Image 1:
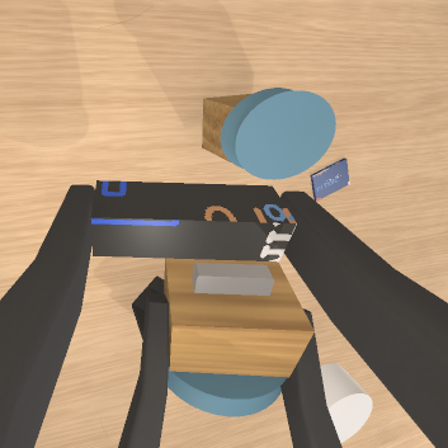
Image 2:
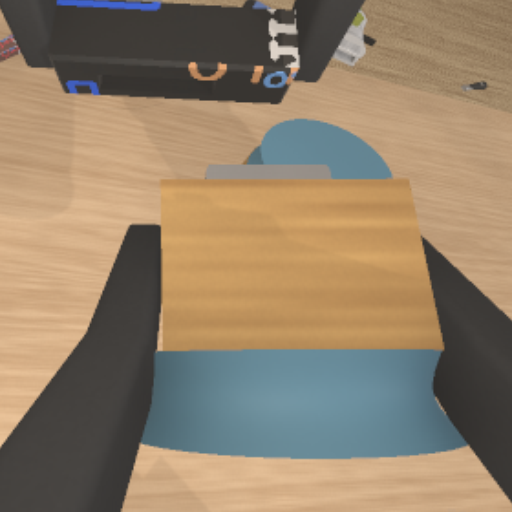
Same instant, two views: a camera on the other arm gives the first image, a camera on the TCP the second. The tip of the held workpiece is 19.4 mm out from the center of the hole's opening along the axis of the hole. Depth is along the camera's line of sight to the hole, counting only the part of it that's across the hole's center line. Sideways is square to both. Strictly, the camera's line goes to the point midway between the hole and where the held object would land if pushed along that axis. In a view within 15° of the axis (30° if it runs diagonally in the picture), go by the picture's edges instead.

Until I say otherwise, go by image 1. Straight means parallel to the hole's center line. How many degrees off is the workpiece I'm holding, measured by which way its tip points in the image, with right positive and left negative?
-3.7°
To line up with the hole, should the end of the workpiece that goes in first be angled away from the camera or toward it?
toward
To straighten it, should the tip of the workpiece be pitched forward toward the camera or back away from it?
The tip should be pitched forward toward the camera.
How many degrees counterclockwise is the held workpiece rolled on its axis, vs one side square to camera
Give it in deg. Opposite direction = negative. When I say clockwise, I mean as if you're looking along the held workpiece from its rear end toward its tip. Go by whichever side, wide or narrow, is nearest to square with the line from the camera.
-24.7
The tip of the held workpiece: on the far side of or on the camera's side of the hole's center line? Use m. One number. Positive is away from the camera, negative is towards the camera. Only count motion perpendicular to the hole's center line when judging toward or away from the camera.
0.0124
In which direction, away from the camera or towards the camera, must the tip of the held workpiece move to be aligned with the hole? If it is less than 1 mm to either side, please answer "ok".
Towards
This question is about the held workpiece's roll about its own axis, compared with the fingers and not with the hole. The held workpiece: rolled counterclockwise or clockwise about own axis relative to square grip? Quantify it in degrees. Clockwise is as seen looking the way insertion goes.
0.1° counterclockwise
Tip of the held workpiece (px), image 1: (233, 270)
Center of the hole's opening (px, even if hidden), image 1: (168, 237)
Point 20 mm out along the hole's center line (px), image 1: (163, 275)
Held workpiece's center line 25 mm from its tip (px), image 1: (223, 313)
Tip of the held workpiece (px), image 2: (265, 169)
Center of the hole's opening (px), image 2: (156, 85)
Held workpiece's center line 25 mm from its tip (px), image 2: (276, 280)
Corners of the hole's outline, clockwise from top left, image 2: (96, 74), (216, 80), (213, 95), (100, 89)
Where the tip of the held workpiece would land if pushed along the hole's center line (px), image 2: (262, 95)
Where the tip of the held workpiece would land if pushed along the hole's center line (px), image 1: (246, 233)
